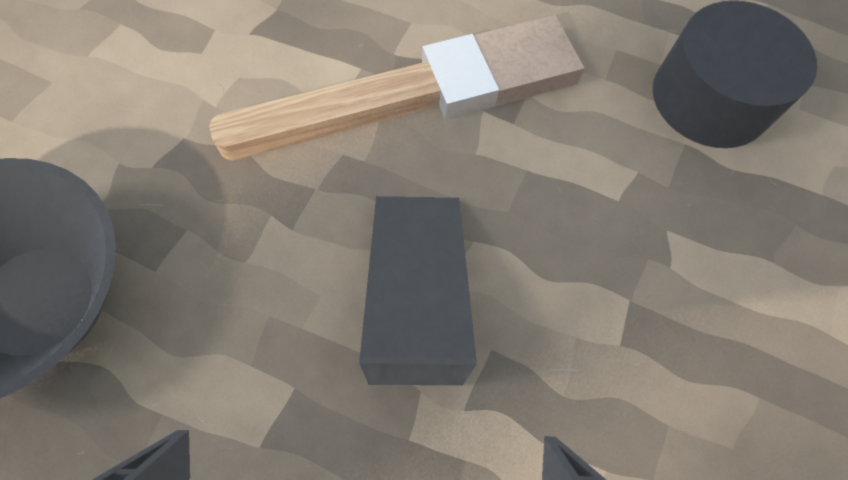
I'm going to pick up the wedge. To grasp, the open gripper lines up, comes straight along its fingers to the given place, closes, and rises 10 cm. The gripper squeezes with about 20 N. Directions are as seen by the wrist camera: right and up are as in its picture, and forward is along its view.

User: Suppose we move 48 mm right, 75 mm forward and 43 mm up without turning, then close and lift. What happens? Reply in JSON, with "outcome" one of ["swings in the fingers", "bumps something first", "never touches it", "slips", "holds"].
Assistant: {"outcome": "bumps something first"}

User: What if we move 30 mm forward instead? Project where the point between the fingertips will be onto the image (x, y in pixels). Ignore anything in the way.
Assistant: (377, 418)

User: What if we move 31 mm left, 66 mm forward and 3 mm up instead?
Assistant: (303, 378)

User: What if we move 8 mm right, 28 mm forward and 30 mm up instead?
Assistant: (401, 322)
